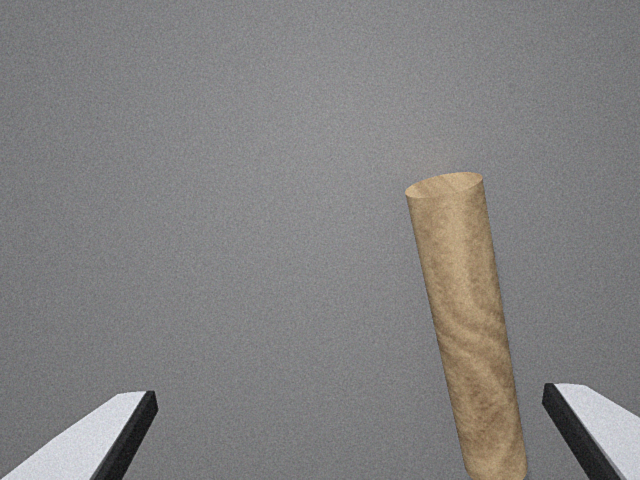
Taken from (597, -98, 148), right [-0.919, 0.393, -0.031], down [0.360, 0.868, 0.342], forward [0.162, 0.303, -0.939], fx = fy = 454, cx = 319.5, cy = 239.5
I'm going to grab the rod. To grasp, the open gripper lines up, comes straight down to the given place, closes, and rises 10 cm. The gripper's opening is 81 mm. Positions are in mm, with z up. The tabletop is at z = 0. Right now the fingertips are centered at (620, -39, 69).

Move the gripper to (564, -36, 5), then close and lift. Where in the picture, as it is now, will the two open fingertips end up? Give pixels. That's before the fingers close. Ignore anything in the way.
(376, 223) and (630, 214)

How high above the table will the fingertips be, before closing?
5 mm

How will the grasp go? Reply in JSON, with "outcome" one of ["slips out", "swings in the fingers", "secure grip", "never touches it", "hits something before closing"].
{"outcome": "secure grip"}

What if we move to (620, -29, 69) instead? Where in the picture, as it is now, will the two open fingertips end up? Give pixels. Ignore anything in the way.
(179, 433) and (553, 427)

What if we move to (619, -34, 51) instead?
(193, 364) and (517, 357)
